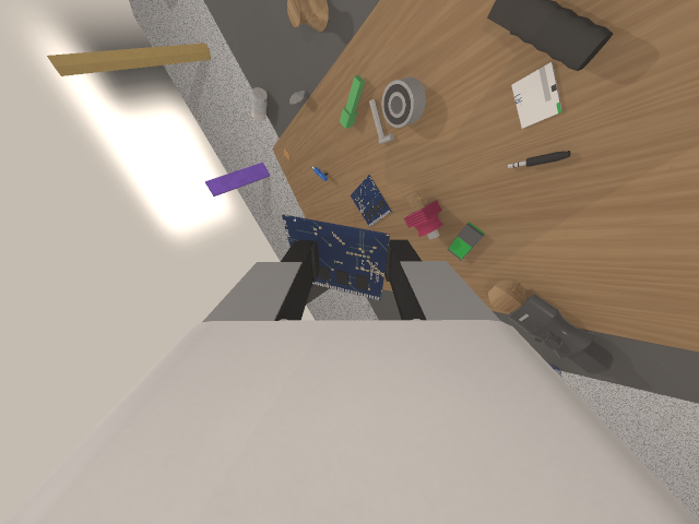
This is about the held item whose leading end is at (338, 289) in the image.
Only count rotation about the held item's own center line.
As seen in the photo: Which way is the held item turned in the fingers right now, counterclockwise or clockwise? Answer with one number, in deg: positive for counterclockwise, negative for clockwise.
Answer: -17

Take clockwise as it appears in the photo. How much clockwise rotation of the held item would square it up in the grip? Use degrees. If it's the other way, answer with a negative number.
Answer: -17

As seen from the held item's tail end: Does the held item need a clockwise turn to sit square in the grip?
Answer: no
